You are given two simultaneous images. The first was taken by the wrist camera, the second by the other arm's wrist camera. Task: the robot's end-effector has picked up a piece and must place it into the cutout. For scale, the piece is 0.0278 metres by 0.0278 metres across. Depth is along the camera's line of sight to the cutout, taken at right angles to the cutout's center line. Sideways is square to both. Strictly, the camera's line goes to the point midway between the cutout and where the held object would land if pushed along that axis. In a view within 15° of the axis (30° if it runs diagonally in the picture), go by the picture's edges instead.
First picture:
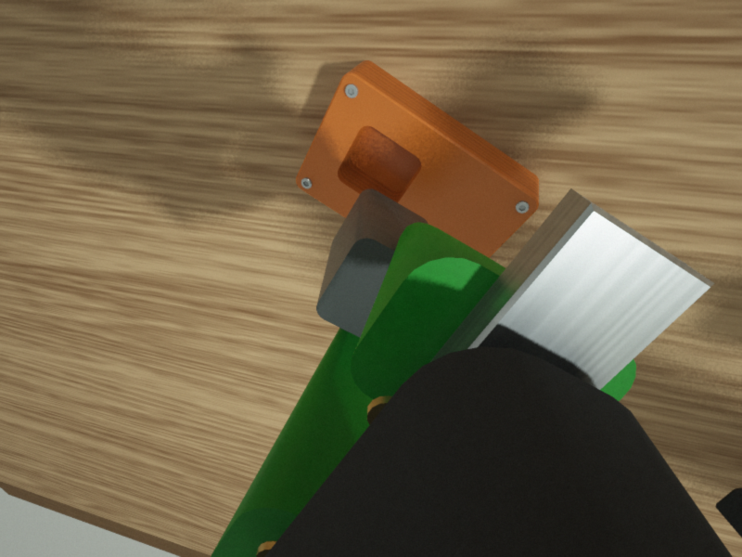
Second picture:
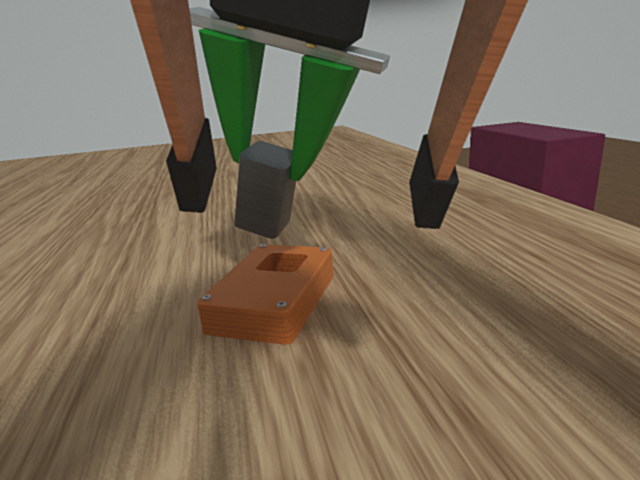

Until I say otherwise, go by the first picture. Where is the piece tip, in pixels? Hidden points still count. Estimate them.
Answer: x=379, y=236

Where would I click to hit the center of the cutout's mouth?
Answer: x=377, y=170

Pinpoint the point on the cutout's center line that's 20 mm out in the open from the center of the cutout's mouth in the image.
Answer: x=363, y=192

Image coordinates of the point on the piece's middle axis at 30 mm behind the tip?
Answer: x=379, y=273

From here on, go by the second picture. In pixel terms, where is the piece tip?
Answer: x=262, y=222

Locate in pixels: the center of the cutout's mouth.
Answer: x=282, y=262

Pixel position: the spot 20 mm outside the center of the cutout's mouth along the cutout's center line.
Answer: x=278, y=233

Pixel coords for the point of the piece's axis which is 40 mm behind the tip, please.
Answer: x=270, y=162

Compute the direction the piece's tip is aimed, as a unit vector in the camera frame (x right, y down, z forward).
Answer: [-0.18, 0.81, 0.55]

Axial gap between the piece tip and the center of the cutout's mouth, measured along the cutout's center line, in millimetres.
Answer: 32.5 mm

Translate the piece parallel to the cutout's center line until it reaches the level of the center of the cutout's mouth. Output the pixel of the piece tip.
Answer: x=268, y=270

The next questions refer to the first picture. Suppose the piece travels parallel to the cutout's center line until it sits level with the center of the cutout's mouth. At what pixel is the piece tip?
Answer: x=401, y=195

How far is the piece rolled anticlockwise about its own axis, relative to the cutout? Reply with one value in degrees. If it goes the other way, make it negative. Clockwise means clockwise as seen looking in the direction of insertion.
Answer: 0

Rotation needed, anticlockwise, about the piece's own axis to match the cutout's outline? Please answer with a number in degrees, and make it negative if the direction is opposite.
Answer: 0

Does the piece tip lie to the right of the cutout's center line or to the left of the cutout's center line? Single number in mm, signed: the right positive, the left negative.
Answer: 13.4

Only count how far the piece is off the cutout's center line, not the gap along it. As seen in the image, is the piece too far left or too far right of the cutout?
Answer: Too far right

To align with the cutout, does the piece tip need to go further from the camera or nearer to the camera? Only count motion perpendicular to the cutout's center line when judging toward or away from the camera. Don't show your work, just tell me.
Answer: nearer

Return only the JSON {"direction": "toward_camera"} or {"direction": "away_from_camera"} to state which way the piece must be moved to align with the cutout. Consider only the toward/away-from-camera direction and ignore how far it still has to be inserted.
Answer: {"direction": "toward_camera"}

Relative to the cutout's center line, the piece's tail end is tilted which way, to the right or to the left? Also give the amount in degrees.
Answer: right, 9°

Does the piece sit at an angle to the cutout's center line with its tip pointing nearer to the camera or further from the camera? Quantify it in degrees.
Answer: further, 17°
